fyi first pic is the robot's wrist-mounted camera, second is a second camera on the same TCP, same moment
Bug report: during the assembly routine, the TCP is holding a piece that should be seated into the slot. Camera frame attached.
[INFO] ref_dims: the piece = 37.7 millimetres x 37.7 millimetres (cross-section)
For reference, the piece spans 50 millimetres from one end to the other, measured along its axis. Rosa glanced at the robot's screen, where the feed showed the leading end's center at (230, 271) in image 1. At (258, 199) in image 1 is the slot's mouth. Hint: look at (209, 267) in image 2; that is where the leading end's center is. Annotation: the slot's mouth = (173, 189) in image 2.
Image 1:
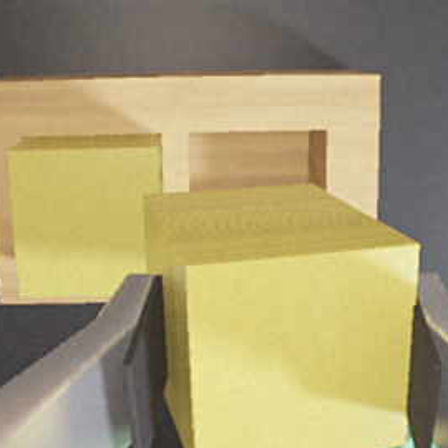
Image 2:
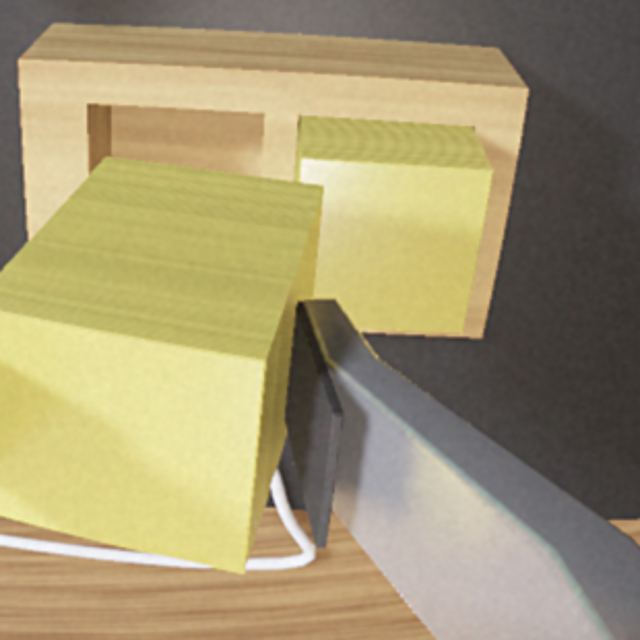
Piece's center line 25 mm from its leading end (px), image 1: (262, 311)
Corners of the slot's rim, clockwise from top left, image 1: (187, 132), (327, 129), (325, 262), (191, 268)
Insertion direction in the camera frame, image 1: [-0.15, -0.17, 0.97]
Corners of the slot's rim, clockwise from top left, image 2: (86, 103), (265, 112), (255, 270), (90, 257)
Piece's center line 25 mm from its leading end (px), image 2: (168, 345)
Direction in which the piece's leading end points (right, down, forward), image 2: [0.31, -0.38, 0.87]
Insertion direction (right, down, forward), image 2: [0.15, -0.40, 0.90]
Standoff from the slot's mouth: 44 mm
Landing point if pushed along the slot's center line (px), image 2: (226, 167)
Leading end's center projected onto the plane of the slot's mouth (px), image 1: (217, 222)

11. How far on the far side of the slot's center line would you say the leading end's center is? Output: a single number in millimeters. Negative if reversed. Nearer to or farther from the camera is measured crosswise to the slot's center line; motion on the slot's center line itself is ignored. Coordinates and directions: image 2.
-8

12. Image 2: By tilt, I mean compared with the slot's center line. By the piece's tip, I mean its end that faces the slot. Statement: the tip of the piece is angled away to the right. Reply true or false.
true

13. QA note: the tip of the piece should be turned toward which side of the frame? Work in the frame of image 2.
Left
